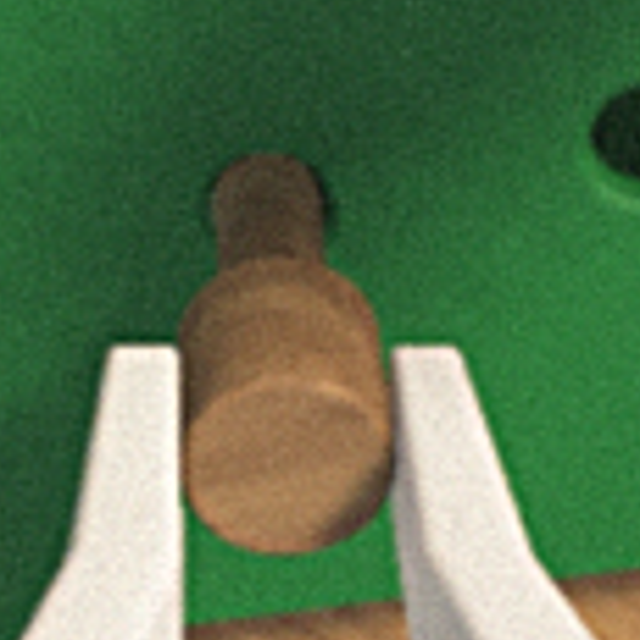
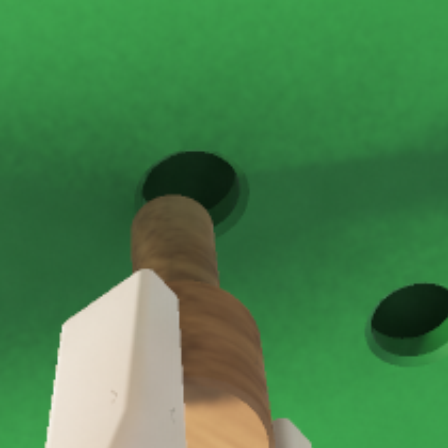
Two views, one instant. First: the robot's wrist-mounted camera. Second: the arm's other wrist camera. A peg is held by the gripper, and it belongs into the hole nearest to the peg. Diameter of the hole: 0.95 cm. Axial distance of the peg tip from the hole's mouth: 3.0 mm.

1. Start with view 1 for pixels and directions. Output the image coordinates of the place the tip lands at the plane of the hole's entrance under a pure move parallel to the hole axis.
[270, 181]

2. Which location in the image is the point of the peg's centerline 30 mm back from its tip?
[283, 415]

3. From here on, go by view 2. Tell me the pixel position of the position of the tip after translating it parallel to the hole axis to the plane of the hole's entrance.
[168, 213]

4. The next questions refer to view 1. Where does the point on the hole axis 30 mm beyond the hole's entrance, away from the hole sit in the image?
[218, 421]

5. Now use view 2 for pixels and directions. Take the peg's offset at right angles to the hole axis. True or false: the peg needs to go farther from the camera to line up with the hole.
False

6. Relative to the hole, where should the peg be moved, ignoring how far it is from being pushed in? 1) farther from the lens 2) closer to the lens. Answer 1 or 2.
2

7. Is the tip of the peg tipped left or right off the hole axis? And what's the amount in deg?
right, 4°

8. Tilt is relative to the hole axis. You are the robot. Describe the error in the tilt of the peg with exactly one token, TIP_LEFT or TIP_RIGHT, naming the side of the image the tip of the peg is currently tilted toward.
TIP_RIGHT

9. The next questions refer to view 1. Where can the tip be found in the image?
[266, 199]

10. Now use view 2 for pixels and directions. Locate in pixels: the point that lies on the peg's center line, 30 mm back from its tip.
[184, 406]

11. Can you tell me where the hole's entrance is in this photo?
[191, 197]

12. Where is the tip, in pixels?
[172, 231]

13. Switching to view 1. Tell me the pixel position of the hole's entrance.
[269, 213]

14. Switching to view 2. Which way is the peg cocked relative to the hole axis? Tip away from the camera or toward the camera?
away

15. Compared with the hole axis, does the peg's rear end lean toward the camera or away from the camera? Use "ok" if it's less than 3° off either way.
toward

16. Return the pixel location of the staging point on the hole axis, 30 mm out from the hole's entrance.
[238, 399]
